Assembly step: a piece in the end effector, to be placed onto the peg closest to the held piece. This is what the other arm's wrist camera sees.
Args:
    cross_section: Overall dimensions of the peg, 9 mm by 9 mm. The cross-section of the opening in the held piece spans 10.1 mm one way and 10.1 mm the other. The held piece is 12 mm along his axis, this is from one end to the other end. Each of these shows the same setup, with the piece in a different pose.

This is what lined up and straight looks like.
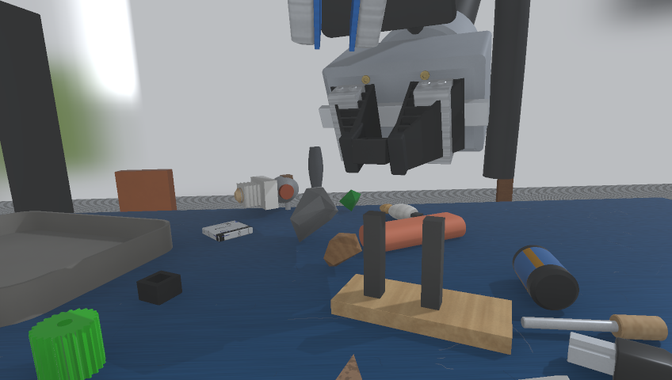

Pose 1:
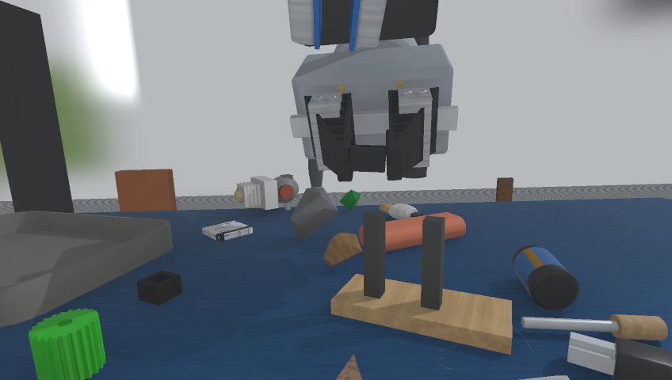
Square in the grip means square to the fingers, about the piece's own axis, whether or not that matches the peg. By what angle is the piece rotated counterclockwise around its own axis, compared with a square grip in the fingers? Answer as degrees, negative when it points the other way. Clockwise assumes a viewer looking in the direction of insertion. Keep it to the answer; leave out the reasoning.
0
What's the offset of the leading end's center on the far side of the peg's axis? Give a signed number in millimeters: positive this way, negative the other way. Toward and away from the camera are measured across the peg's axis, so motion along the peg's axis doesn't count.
1.7
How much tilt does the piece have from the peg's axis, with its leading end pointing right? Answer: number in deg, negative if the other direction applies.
-2

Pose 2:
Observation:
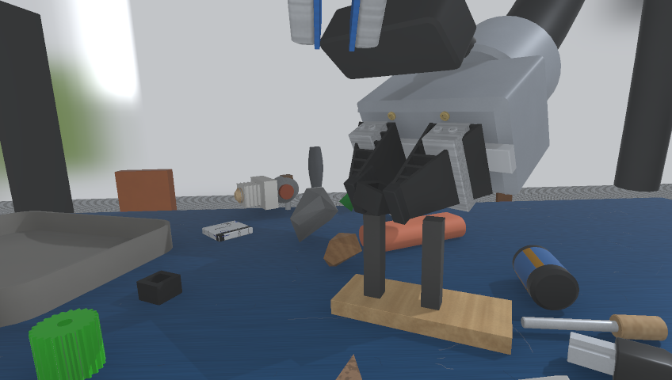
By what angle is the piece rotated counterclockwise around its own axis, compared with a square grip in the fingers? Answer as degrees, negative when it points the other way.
1
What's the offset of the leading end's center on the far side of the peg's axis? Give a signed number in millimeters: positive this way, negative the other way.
0.2
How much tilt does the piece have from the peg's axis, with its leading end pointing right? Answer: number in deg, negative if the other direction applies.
-14
